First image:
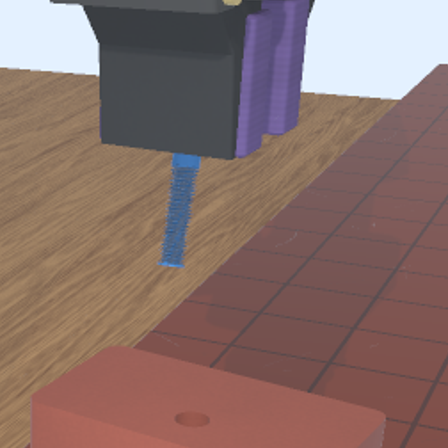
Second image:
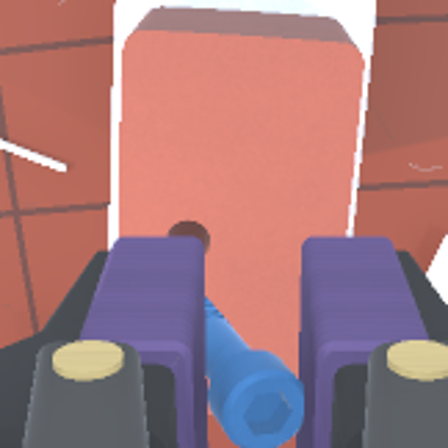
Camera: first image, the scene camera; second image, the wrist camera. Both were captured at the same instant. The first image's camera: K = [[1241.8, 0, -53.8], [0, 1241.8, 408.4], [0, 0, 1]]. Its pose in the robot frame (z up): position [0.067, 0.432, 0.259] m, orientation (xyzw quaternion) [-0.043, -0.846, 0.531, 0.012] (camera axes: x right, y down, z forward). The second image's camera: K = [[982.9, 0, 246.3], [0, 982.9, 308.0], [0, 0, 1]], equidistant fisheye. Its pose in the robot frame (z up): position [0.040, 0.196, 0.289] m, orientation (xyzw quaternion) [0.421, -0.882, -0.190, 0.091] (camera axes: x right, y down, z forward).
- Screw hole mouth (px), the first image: (192, 419)
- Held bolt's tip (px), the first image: (170, 266)
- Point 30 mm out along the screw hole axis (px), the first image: (203, 263)
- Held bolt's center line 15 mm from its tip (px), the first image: (183, 179)
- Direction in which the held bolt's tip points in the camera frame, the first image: [-0.12, 0.98, 0.15]
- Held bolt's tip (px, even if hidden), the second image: (167, 283)
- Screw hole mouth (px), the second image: (188, 241)
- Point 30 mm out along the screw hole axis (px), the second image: (174, 332)
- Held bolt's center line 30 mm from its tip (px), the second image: (253, 395)
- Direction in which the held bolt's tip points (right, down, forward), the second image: [-0.32, -0.35, 0.88]
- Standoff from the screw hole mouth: 2.9 cm
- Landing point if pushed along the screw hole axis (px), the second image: (182, 204)
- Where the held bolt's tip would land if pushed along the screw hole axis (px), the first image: (162, 413)
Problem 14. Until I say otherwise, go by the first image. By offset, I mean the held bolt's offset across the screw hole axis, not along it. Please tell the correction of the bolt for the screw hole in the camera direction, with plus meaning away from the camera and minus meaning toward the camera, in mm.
-2 mm
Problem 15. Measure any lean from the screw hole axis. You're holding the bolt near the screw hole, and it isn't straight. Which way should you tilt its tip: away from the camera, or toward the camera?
away
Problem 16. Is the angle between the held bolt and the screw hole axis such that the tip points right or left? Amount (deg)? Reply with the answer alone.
Left, 4.8 degrees
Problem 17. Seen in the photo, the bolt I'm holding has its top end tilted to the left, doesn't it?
No
